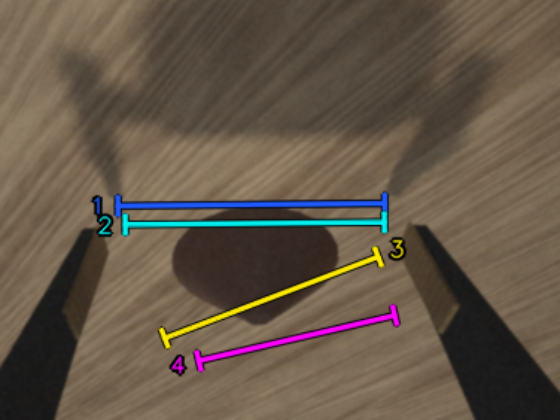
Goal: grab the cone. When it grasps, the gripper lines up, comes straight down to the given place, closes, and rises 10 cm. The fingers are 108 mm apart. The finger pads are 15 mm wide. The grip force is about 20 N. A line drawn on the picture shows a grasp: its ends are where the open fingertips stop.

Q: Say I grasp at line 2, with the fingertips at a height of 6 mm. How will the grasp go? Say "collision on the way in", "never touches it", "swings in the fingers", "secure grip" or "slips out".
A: slips out
